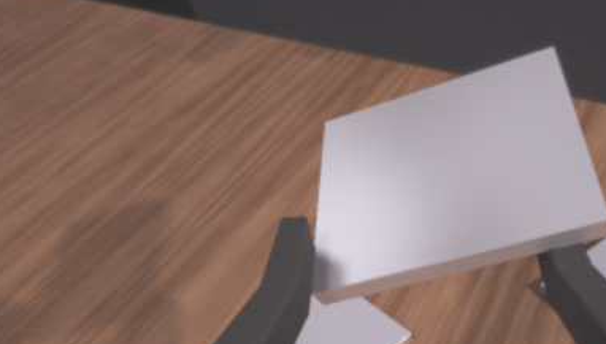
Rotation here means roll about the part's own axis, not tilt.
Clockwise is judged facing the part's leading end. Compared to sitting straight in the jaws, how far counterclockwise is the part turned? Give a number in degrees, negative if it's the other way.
-17.2
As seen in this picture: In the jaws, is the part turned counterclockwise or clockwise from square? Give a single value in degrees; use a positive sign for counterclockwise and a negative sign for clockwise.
+17.2
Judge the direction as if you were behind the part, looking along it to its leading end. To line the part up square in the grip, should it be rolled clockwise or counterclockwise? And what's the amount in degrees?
clockwise, 17.2°
